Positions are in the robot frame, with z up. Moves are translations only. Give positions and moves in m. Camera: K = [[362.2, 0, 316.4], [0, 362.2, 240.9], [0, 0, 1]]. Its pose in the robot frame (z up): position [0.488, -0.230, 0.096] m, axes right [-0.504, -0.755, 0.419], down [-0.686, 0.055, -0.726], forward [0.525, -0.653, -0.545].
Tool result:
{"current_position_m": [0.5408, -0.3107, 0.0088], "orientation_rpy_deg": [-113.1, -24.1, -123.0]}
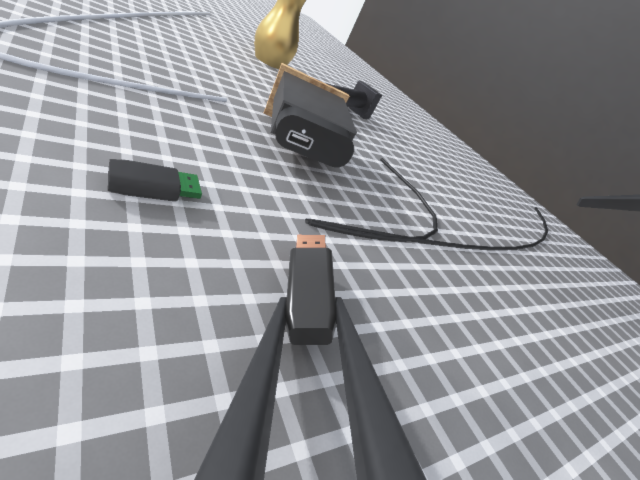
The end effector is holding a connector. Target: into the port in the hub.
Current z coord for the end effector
0.0088
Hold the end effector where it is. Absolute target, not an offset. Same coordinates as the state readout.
[0.5408, -0.3107, 0.0088]
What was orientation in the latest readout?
[-113.1, -24.1, -123.0]
